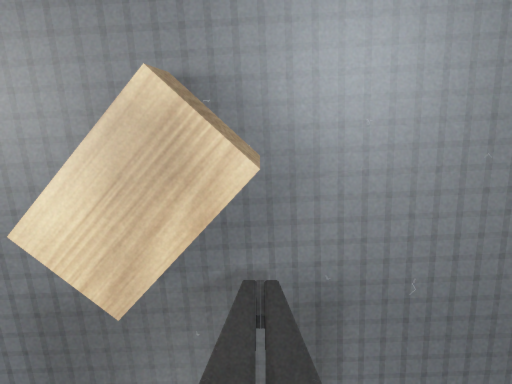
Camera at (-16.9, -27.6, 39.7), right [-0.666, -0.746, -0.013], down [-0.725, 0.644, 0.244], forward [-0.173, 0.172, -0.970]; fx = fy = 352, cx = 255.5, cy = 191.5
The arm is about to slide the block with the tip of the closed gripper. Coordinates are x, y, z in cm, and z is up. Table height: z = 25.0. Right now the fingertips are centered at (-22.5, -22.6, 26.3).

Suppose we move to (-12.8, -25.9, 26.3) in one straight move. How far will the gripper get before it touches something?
About 3.0 cm
